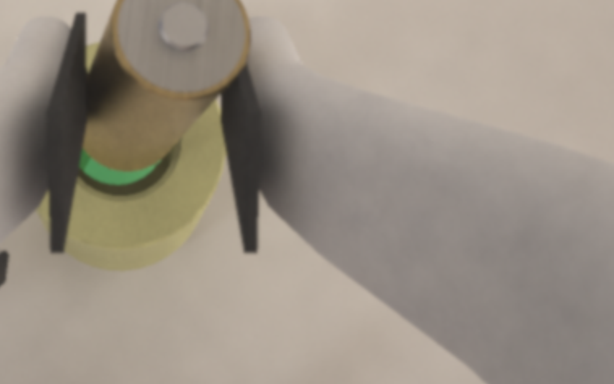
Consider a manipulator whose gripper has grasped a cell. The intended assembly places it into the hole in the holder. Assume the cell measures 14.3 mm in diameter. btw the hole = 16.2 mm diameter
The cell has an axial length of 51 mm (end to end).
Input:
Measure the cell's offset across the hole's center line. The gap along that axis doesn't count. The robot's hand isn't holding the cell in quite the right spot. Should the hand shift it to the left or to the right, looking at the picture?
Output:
It should shift it to the right.
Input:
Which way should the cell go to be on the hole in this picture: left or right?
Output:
right
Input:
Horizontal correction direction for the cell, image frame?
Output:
right
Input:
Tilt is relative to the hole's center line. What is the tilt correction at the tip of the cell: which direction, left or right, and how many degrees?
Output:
Right, 8°
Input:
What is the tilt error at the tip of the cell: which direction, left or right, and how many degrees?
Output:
Left, 8°
